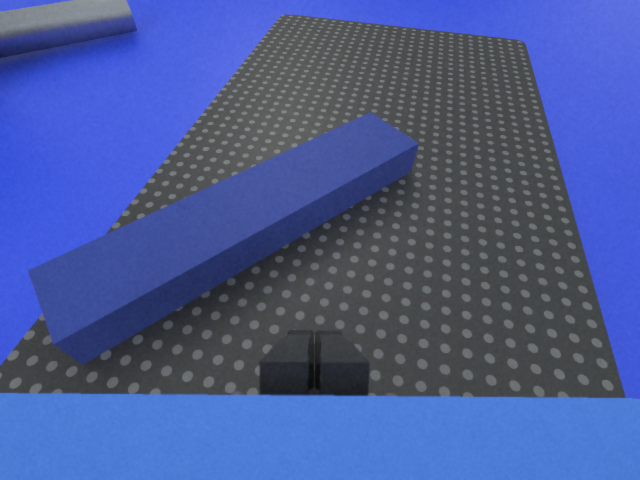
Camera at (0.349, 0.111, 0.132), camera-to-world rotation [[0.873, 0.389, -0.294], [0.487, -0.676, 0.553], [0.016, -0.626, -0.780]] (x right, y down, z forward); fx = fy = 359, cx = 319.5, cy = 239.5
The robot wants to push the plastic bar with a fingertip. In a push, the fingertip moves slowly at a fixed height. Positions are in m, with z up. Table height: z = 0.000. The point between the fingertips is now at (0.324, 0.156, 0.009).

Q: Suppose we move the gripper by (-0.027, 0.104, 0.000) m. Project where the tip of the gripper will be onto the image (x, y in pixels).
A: (366, 158)

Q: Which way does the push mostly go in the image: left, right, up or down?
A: up

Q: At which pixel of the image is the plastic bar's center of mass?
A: (258, 210)

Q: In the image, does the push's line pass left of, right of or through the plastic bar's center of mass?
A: Right of it

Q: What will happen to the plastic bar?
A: It slides, and turns counterclockwise by about 15° (seen from above).
